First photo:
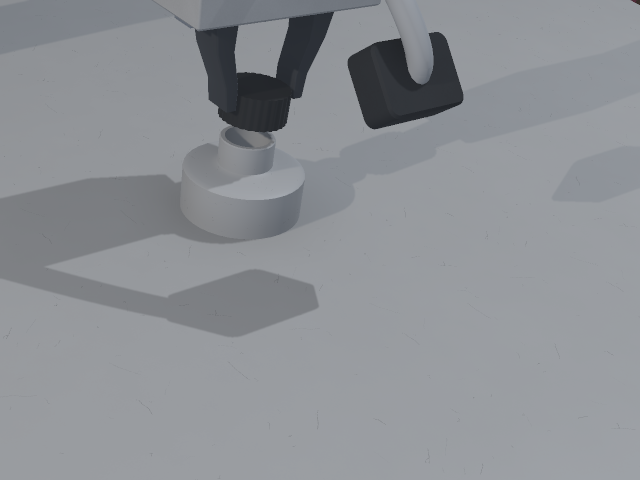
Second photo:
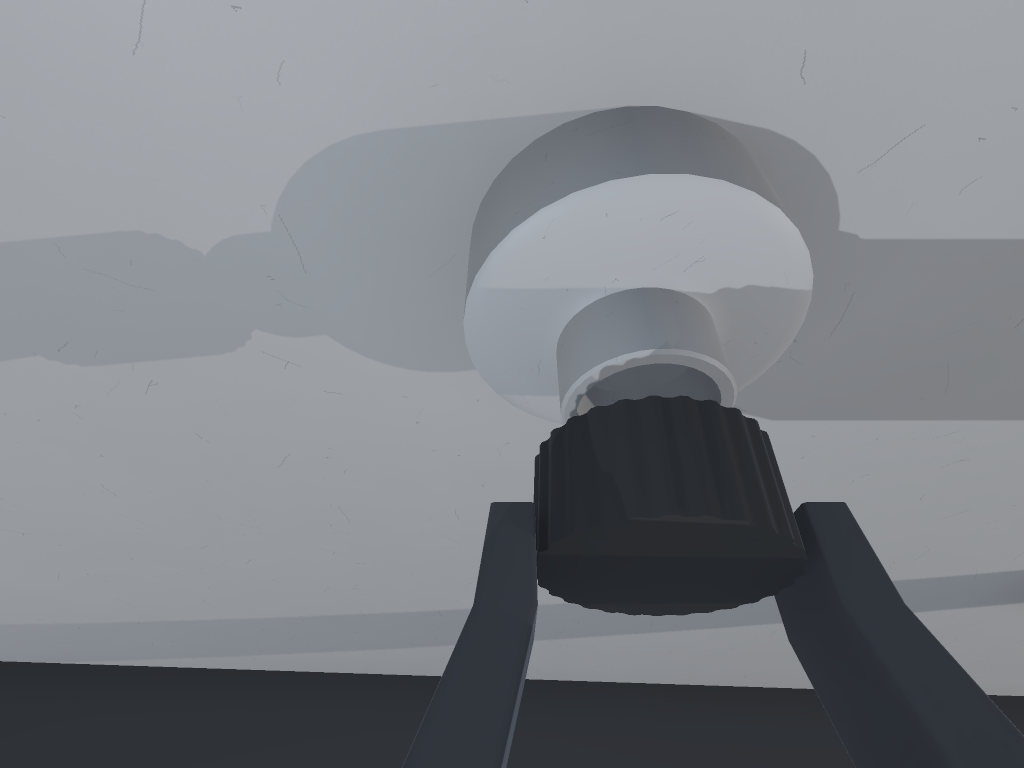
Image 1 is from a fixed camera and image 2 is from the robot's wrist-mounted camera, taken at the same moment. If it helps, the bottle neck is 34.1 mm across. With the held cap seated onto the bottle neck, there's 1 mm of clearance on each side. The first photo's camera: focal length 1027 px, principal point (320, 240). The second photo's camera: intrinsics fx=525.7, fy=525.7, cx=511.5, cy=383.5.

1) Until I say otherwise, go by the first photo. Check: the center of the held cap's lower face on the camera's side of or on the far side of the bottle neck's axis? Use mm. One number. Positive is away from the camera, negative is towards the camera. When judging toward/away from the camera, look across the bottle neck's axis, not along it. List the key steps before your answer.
The first photo: leading end at (252, 116), bottle neck at (248, 136)
The second photo: leading end at (648, 467), bottle neck at (647, 411)
Let g be the gap along the axis, d the offset away from the first photo's camera, and s the offset to the right in the first photo
s ≈ 1.3 mm
In the first photo it looks 11.8 mm out along the axis: 0.89 g + 0.45 d = 11.8
In the second photo it looks -1.8 mm across the axis (right is positive): -0.83 d - 0.56 s = -1.8
Solving: g = 12.6 mm, d = 1.3 mm
=> +1.3
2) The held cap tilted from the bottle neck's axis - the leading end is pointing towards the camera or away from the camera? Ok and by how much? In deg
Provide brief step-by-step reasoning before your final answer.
Leading end at (252, 116)
10 mm back along its center line: (254, 101)
If it were straight, that would be at (254, 101)
The difference has a component of 0.2 px away from the camera
At about 0.71 px/mm, that's 0.2 / 0.71 = 0.3 mm
Its tail end leans asin(0.3 / 10) = 2° that way, so its leading end points towards the camera
=> 2° towards
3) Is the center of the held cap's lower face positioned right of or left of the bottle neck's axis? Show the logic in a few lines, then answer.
Leading end at (252, 116), bottle neck at (248, 136)
Gap along the axis ≈ 12.6 mm
Pushed straight on, it lands at (250, 135)
Its miss has a component of 2.2 px right
Scale that way ≈ 1.67 px/mm
Offset = 2.2 / 1.67 = 1.3 mm
=> right
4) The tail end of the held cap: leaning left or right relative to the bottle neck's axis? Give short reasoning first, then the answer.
Leading end at (252, 116)
10 mm back along its center line: (254, 101)
If it were straight, that would be at (254, 101)
The difference has a component of 0.7 px right
At about 1.7 px/mm, that's 0.7 / 1.7 = 0.4 mm
Its tail end leans asin(0.4 / 10) = 2° that way, so its leading end points left
=> right
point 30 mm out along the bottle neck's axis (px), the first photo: (253, 90)
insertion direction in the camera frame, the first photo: [-0.14, 0.84, 0.53]
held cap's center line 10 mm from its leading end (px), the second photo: (655, 517)
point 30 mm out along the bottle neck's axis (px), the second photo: (678, 560)
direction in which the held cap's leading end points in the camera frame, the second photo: [0.05, -0.76, 0.64]
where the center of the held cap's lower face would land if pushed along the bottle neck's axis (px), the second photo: (637, 411)
